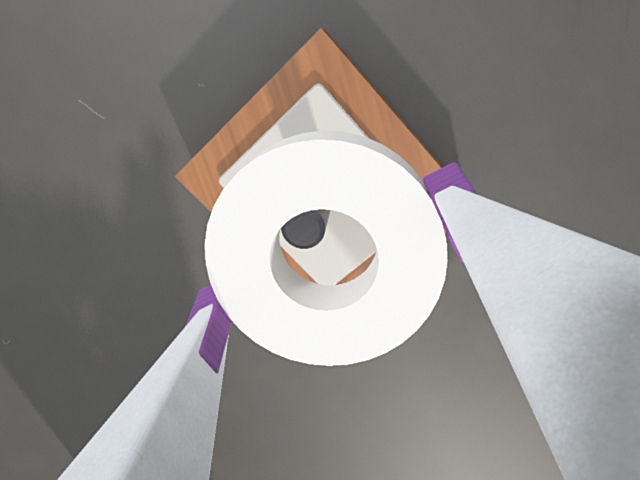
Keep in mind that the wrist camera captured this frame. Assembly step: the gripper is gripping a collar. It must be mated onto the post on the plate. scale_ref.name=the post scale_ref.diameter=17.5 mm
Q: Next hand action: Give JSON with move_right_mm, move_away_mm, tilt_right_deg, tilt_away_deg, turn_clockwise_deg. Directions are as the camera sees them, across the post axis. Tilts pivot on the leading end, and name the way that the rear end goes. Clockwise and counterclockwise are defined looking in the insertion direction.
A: {"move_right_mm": -8.9, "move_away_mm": 18.0, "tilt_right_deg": 0, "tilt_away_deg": 0, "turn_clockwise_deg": 0}

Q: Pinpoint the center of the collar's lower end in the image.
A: x=328, y=240

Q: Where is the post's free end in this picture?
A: x=302, y=229

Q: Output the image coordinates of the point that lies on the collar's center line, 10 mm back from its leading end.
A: x=325, y=253

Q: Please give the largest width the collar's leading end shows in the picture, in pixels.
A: 217 px

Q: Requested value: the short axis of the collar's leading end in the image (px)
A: 203 px

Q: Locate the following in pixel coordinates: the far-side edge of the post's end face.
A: x=297, y=245

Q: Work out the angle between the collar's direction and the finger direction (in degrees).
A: 10°

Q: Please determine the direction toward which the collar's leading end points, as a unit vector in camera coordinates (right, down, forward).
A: [0.09, -0.34, 0.94]

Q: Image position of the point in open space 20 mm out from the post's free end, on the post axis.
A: x=295, y=248

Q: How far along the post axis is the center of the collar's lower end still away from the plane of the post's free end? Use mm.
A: 51.2 mm

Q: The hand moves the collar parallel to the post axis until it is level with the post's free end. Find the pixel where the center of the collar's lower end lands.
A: x=338, y=193
